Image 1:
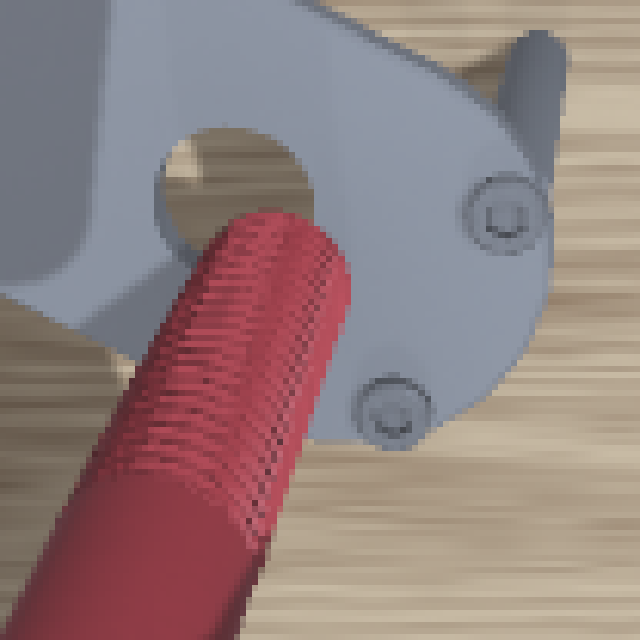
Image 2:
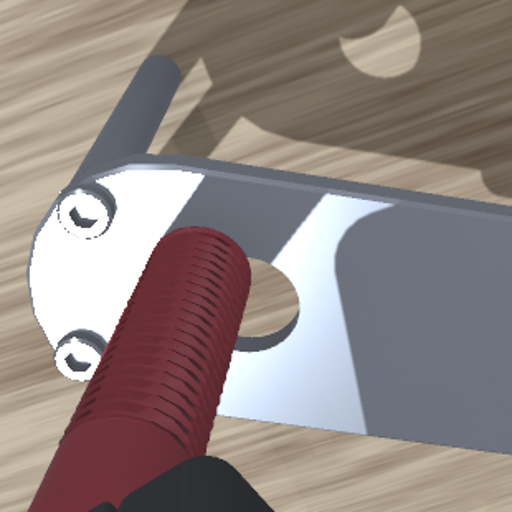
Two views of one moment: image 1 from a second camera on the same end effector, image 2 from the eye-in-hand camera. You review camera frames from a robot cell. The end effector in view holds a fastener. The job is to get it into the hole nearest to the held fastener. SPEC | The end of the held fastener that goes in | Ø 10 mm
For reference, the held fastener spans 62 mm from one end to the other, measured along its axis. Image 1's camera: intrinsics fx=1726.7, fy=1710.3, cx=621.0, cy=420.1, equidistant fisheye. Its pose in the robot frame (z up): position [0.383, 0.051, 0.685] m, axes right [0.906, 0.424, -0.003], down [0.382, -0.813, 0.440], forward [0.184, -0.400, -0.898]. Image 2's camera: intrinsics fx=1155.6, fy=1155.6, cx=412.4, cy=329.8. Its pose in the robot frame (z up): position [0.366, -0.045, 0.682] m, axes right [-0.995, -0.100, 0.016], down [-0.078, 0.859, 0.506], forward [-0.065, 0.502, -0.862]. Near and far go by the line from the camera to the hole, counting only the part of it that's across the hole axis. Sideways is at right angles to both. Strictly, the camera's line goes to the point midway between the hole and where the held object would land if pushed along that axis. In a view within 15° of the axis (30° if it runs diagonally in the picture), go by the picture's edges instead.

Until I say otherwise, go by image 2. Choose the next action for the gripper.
Move the fastener 4.8 mm right and 2.5 mm away from the camera. Then guide it straight in.
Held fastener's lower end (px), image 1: (275, 279)
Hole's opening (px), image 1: (232, 206)
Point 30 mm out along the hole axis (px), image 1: (100, 416)
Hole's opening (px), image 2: (245, 305)
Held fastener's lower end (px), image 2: (200, 272)
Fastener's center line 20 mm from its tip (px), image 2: (159, 382)
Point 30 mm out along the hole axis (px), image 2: (201, 505)
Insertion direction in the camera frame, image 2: [-0.02, -0.51, 0.86]
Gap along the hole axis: 0.3 mm
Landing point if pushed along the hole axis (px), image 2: (201, 270)
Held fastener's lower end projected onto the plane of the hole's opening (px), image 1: (276, 278)
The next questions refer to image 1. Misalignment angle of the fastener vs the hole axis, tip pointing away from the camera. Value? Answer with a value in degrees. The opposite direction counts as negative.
-2
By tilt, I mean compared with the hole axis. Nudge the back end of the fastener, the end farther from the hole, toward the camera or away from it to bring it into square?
Toward the camera
